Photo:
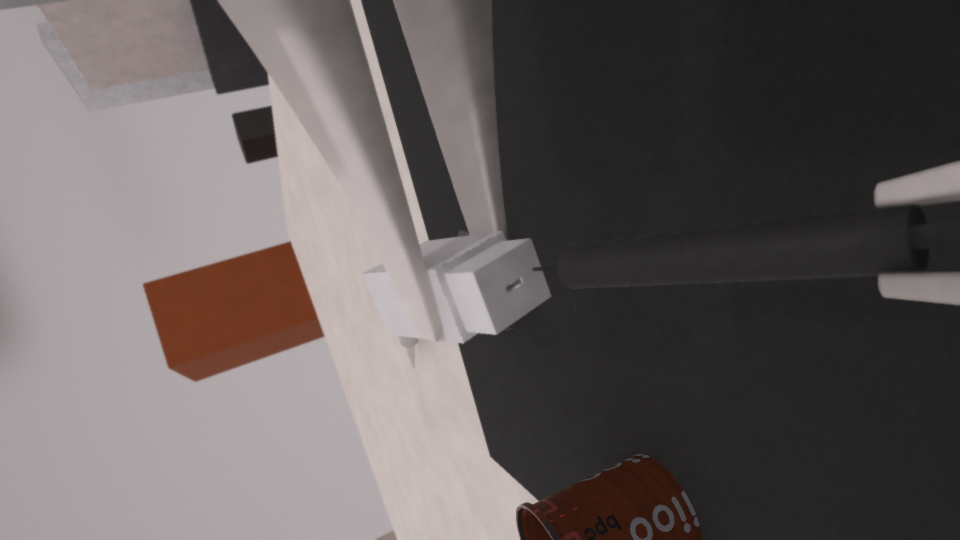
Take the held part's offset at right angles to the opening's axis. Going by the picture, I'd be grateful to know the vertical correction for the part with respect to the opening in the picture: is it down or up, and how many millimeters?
Down, 2.6 mm

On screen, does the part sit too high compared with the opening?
Yes

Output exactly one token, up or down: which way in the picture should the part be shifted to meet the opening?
down

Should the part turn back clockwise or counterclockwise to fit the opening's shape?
counterclockwise

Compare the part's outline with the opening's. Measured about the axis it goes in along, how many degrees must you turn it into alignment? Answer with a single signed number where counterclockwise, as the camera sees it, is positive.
+23 degrees

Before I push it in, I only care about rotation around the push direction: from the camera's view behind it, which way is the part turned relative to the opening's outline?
Clockwise

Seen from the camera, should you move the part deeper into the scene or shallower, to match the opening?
Shallower

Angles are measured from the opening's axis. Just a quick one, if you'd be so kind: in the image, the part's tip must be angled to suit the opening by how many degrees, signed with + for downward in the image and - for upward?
-2°

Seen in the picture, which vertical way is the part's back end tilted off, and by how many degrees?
Up, 2°
